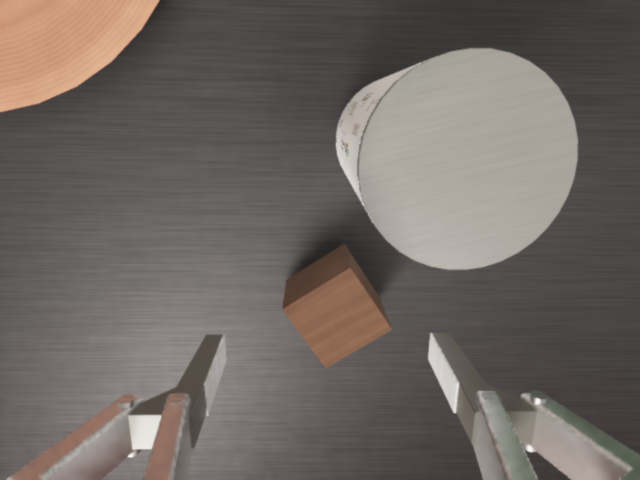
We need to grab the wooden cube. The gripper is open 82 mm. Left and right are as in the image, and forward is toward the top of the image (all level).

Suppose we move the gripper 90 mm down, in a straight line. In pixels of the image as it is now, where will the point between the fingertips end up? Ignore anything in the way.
(321, 269)

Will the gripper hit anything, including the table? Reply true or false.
false
